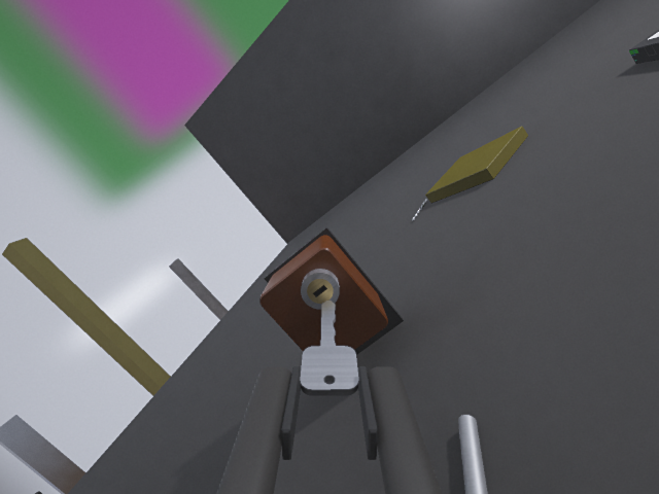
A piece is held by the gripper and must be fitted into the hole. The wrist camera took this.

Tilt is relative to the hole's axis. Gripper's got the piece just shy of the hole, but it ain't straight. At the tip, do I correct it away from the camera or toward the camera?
Away
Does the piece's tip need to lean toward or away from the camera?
It needs to lean away from the camera.
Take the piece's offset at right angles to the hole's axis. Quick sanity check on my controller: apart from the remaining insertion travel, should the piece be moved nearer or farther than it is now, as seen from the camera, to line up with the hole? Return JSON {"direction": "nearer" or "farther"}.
{"direction": "nearer"}
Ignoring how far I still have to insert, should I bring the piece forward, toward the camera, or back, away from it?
I should bring it forward.
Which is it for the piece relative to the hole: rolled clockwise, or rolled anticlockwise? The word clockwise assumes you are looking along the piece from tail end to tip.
clockwise
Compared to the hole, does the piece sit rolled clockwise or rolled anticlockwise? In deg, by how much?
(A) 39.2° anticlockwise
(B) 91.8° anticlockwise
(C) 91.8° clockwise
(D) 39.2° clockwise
D
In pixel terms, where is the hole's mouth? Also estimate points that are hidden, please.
[320, 291]
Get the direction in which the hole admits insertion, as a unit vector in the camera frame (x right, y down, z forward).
[0.00, -0.22, 0.98]
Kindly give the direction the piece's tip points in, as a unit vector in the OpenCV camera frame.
[-0.01, -0.44, 0.90]
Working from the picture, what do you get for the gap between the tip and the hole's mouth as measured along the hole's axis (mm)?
1.7 mm
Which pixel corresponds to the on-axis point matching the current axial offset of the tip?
[320, 292]
